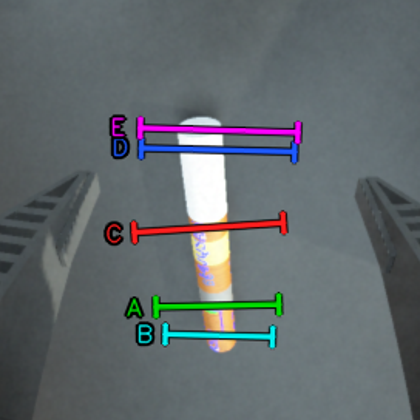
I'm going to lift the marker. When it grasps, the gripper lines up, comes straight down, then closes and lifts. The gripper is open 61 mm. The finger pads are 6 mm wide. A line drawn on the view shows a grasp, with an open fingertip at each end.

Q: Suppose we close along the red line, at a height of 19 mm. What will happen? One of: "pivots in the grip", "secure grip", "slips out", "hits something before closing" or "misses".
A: misses
